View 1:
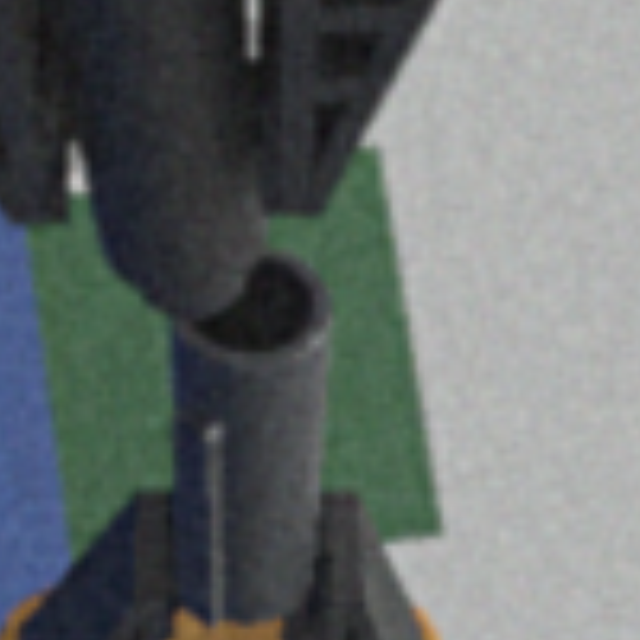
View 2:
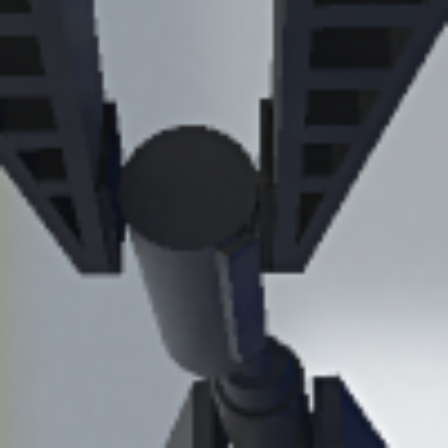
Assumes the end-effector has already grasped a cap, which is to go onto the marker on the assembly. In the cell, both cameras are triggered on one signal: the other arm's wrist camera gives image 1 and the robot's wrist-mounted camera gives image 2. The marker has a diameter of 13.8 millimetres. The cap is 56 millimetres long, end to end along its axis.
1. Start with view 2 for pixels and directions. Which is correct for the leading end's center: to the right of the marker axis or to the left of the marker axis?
left

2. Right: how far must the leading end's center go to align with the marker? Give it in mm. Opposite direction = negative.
5.6

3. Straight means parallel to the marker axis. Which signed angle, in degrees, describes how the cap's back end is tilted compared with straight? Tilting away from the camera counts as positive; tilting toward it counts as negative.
-9°

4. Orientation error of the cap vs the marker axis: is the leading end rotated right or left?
left

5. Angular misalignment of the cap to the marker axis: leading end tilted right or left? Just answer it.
left

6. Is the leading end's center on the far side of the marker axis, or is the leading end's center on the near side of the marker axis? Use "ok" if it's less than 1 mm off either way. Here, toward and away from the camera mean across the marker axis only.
far side

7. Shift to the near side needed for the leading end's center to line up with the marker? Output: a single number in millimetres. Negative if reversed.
3.3
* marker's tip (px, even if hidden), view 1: [193, 296]
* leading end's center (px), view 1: [249, 302]
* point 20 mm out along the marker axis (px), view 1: [207, 385]
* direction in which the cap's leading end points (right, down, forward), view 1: [-0.02, -0.70, -0.71]
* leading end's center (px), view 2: [213, 327]
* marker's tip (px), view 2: [250, 348]
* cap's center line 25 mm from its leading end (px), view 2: [203, 274]
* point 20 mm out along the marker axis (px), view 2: [238, 294]
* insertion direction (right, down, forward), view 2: [0.16, 0.51, 0.85]
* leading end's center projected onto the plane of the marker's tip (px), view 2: [217, 340]
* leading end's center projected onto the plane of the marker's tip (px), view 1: [247, 278]

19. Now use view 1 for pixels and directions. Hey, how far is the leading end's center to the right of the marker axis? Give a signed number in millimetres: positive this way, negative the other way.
6.3

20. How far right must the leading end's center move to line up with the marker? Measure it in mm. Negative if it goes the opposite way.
-6.3
